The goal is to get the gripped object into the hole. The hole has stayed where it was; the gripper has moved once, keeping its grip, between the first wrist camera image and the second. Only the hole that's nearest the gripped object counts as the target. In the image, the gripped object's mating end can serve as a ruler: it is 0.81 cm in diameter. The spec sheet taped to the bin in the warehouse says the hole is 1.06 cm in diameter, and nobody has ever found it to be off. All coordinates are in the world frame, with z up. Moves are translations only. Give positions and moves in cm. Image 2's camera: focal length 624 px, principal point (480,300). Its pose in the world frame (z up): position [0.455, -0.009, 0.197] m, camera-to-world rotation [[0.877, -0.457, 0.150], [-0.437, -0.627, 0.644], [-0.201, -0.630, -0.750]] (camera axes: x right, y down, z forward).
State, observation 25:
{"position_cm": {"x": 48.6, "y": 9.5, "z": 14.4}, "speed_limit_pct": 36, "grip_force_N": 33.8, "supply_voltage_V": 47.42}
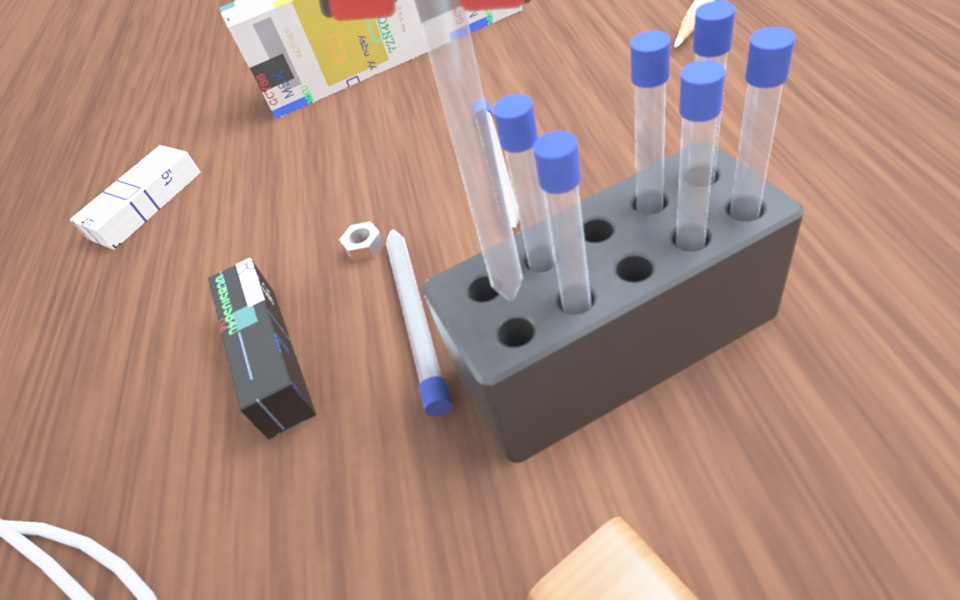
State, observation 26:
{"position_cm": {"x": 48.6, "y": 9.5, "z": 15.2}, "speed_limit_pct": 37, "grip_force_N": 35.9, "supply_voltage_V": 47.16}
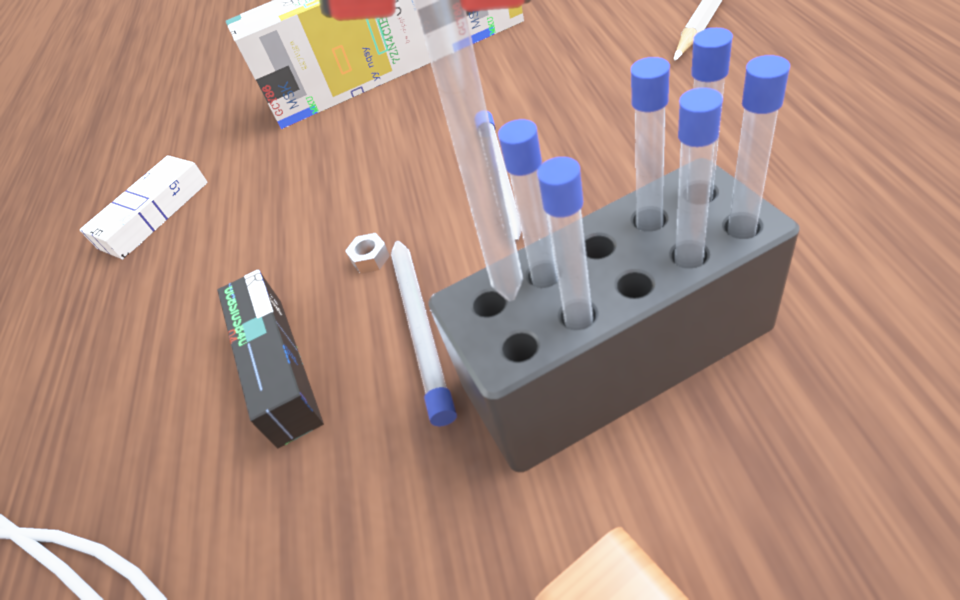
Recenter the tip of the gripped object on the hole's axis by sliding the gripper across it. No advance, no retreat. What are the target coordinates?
{"x": 48.5, "y": 9.5, "z": 15.2}

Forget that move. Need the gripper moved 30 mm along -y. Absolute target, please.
{"x": 48.6, "y": 6.5, "z": 15.2}
